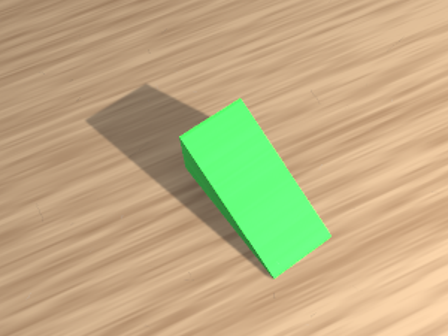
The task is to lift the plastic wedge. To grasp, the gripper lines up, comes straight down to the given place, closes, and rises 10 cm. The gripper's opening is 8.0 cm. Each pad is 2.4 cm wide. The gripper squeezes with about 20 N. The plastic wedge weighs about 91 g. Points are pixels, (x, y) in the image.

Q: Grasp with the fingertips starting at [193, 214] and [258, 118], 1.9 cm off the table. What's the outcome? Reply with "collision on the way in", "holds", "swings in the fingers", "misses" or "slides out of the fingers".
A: holds
